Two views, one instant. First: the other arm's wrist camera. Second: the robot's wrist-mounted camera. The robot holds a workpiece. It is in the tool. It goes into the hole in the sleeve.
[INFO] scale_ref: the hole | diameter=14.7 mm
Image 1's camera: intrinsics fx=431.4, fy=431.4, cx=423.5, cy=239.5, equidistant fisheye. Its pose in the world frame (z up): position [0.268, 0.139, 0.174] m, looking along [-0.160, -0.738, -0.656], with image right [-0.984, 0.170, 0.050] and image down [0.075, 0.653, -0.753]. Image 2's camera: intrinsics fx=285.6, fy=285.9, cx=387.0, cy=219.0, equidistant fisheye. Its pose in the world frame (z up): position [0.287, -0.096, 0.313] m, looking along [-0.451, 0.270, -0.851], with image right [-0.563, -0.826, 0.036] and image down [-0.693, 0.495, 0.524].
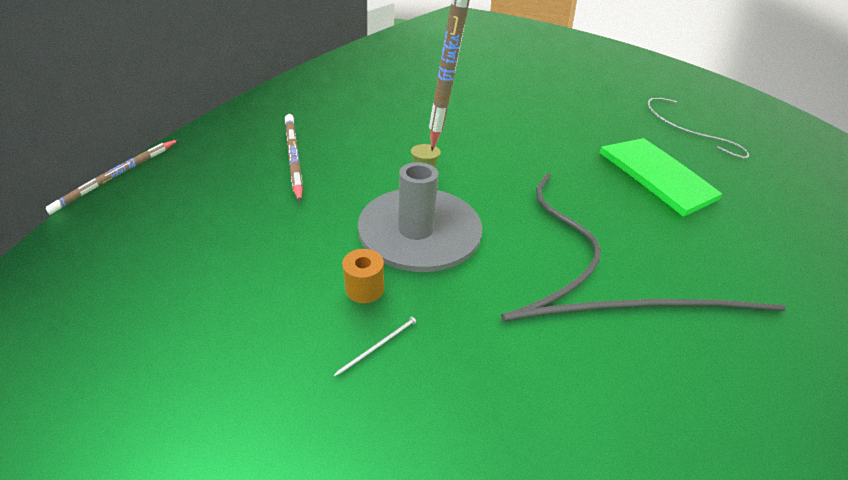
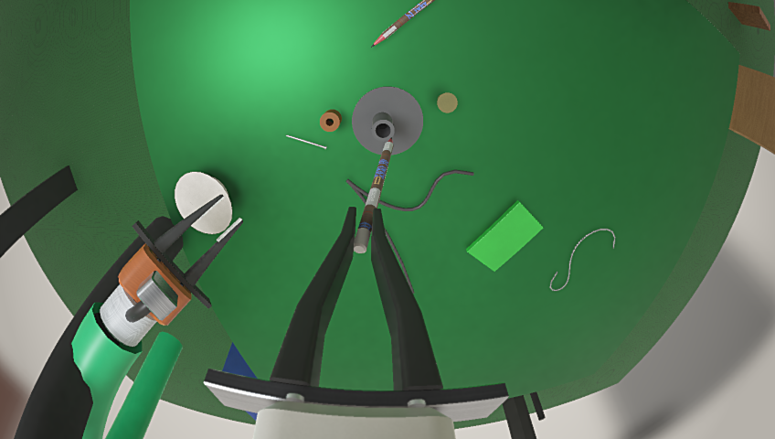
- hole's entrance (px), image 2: [383, 130]
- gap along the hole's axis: 11.1 mm
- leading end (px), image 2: [391, 137]
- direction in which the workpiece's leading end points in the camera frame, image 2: [0.13, -0.65, 0.75]
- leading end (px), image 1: [432, 151]
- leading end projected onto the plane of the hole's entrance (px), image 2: [390, 134]
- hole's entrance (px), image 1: [418, 172]

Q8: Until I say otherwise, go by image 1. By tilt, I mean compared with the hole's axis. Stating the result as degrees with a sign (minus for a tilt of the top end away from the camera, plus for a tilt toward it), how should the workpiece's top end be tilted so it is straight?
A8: -13°

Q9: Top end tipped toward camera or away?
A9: toward
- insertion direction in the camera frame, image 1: [-0.05, 0.75, 0.66]
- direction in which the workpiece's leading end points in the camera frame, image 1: [-0.12, 0.59, 0.80]
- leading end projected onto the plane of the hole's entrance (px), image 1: [430, 168]

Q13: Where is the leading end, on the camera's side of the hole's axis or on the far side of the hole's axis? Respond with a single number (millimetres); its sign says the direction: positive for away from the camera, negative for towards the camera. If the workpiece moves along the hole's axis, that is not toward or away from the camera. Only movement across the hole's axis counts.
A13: +5.4

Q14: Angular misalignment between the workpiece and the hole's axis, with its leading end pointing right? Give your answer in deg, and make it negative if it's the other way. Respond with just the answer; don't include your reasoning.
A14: -5

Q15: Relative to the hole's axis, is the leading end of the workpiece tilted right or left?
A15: left
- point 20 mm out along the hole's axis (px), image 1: [420, 140]
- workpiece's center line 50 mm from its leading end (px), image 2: [383, 164]
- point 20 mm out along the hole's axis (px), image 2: [383, 136]
